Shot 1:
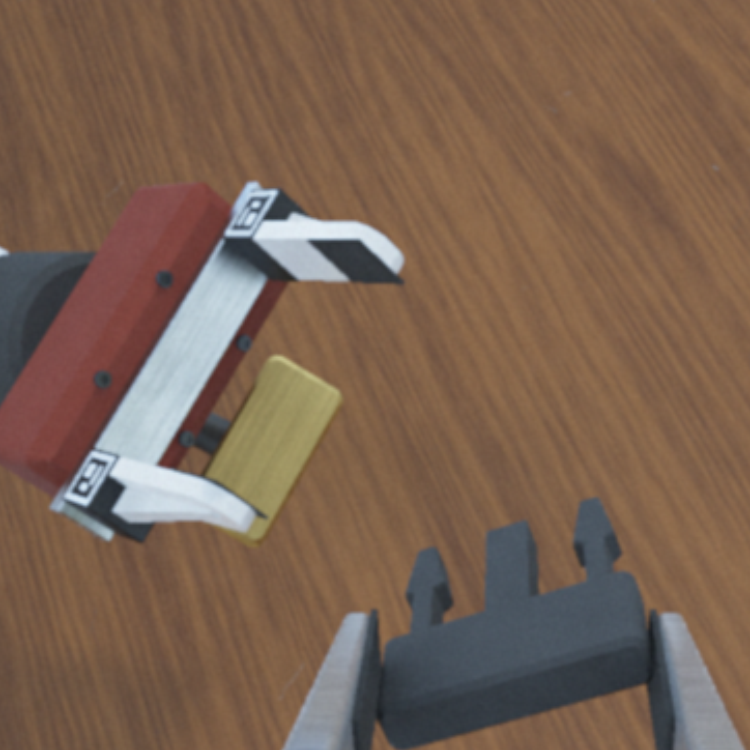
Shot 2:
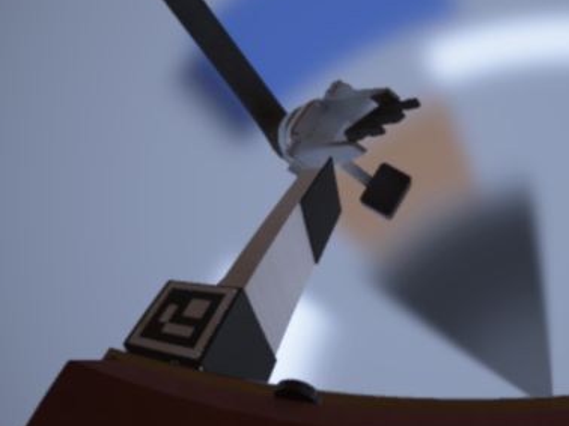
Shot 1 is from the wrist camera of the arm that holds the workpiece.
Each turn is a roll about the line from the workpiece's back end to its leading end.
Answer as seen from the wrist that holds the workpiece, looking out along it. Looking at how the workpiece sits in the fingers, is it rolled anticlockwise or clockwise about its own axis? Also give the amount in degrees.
anticlockwise, 19°
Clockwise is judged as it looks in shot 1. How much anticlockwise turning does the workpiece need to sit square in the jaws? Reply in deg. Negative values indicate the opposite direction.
-19
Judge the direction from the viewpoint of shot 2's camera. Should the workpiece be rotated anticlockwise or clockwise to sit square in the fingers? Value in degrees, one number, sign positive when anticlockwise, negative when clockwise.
19
